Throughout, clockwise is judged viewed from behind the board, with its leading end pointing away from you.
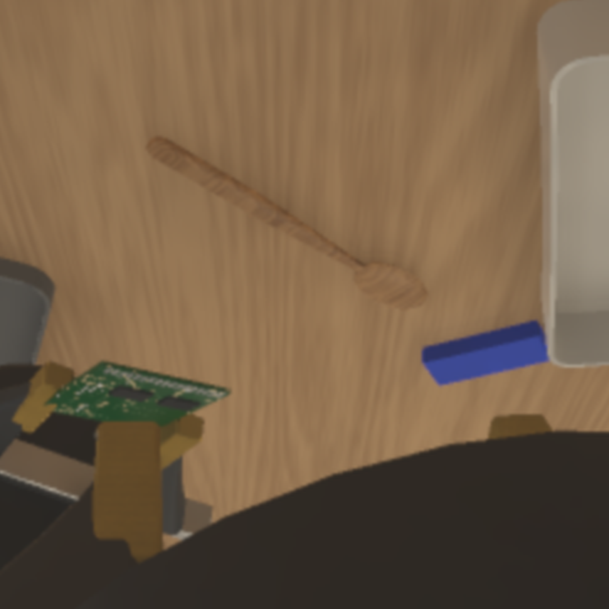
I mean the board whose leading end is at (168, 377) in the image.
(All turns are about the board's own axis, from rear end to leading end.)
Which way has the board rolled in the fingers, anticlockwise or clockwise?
Clockwise
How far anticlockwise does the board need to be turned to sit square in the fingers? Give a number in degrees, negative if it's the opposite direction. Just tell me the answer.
+9.7
